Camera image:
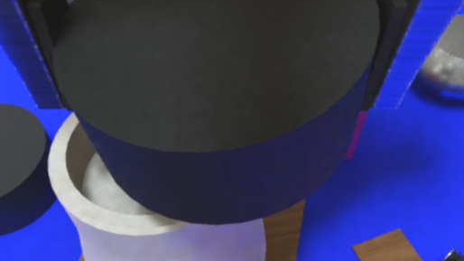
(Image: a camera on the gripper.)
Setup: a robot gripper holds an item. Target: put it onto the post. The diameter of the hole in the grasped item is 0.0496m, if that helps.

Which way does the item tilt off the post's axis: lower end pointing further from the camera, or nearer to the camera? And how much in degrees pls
Further, 2 degrees
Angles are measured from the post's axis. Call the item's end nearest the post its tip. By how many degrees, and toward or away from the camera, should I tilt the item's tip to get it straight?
2 degrees, toward the camera.
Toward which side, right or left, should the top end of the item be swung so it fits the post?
right
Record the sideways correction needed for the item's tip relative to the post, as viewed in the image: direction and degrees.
Left, 4°
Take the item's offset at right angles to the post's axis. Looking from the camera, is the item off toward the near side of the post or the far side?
Near side
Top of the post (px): (149, 144)
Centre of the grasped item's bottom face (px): (223, 112)
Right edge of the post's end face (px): (246, 129)
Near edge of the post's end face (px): (157, 227)
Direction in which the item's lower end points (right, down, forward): [0.12, 0.44, 0.89]
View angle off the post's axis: 43 degrees
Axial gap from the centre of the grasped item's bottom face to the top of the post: 9.6 mm
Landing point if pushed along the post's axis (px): (224, 144)
